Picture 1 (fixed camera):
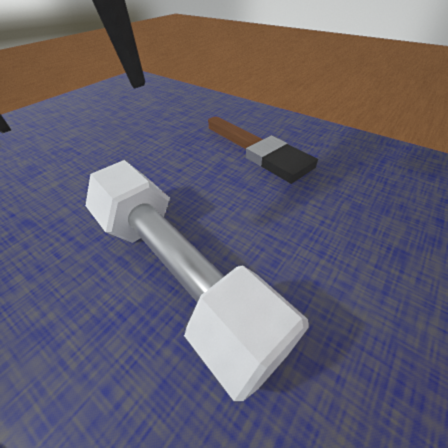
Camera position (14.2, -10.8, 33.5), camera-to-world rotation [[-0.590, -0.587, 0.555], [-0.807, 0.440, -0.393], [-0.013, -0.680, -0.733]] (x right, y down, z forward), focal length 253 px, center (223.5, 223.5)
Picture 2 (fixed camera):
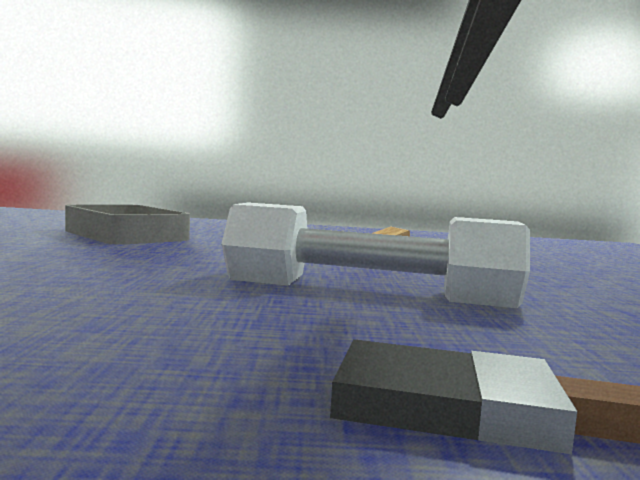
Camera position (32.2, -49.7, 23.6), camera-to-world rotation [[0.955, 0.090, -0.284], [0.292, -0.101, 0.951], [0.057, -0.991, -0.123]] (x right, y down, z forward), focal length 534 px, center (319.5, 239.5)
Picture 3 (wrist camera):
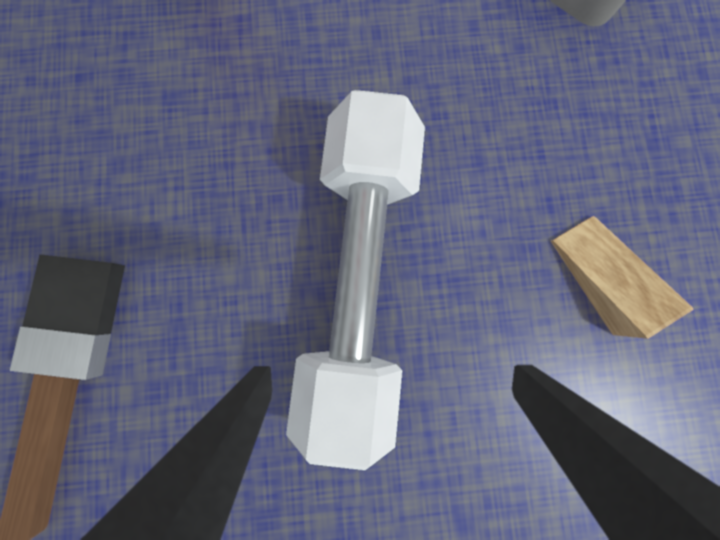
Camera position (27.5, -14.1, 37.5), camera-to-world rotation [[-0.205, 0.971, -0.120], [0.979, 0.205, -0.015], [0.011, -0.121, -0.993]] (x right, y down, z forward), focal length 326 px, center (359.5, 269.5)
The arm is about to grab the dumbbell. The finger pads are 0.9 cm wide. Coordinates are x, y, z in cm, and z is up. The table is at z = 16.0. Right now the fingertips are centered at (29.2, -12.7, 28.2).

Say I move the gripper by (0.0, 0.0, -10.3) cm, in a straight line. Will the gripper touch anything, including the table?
Yes.
